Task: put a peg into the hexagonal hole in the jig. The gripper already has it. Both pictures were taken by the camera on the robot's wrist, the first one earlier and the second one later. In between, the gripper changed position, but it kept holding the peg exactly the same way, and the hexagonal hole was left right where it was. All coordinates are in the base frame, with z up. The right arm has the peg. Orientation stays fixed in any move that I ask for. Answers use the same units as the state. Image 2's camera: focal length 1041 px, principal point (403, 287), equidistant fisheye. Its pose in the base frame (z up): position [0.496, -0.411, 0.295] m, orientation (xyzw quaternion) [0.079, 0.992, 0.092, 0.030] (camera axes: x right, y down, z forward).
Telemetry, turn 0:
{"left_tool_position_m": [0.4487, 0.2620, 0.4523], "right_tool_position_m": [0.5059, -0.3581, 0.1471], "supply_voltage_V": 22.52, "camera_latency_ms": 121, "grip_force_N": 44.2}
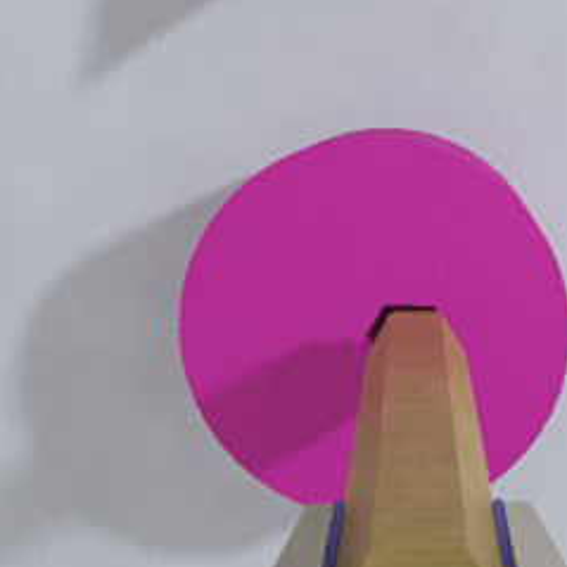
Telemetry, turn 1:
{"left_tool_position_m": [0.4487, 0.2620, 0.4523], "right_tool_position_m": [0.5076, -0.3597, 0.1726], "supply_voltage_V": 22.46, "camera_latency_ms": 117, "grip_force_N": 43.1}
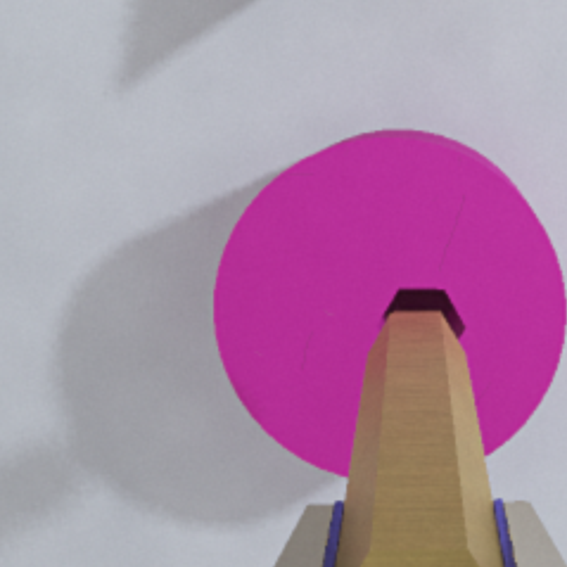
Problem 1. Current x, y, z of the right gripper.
[0.5076, -0.3597, 0.1726]
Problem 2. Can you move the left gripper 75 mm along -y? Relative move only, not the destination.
[0.0000, -0.0750, 0.0000]
